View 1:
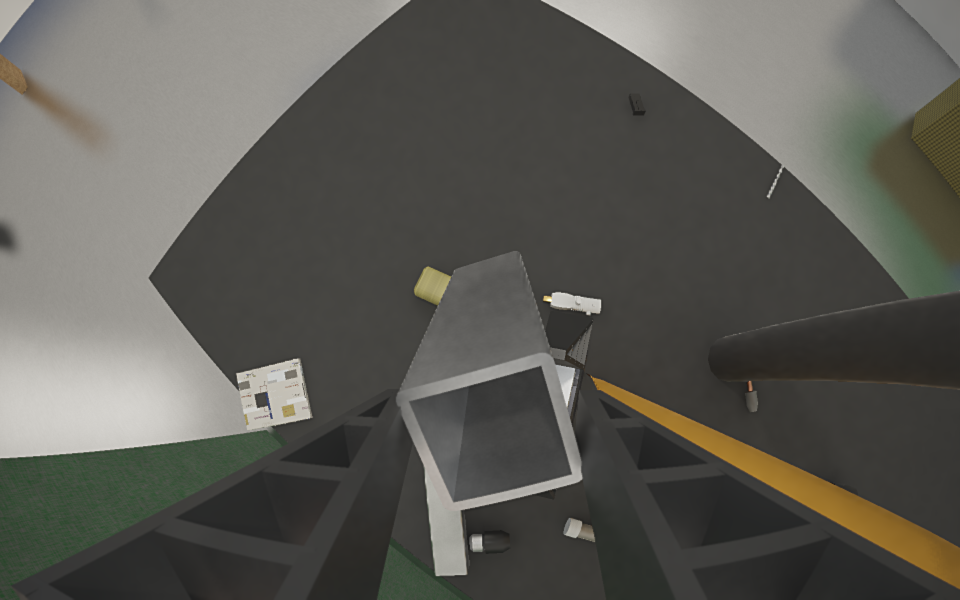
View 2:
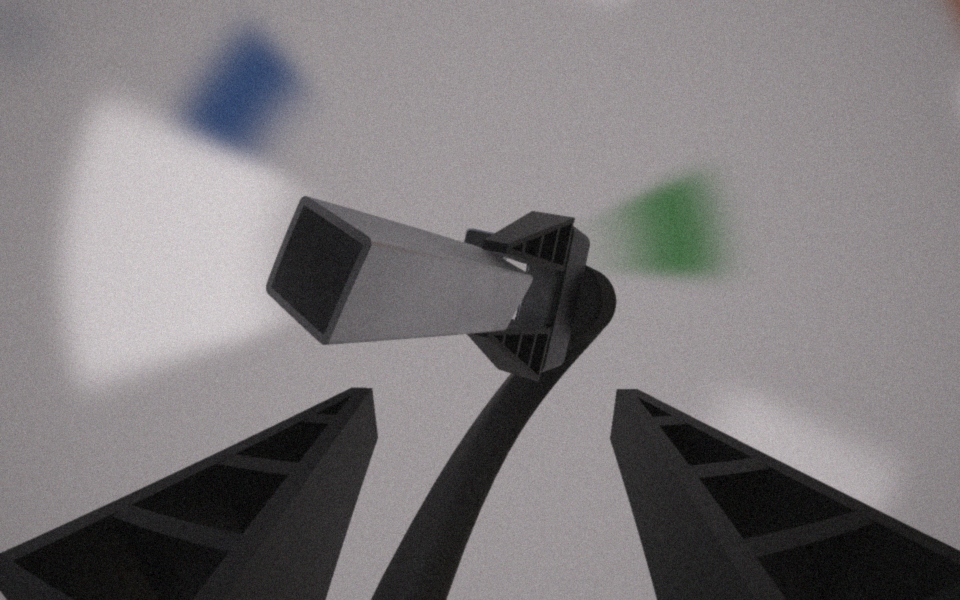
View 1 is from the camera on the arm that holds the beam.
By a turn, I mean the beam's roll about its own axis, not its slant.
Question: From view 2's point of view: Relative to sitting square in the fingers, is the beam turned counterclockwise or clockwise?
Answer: clockwise

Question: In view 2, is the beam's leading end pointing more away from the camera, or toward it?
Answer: toward
